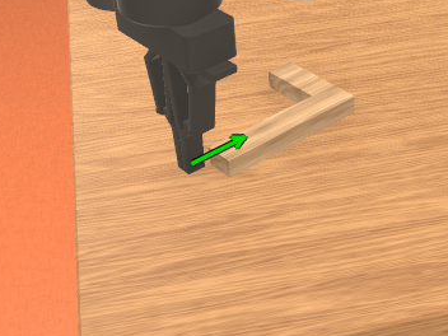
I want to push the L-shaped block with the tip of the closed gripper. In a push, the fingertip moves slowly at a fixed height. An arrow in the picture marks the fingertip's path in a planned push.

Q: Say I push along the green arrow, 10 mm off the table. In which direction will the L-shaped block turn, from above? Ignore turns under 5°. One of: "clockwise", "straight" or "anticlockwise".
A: straight
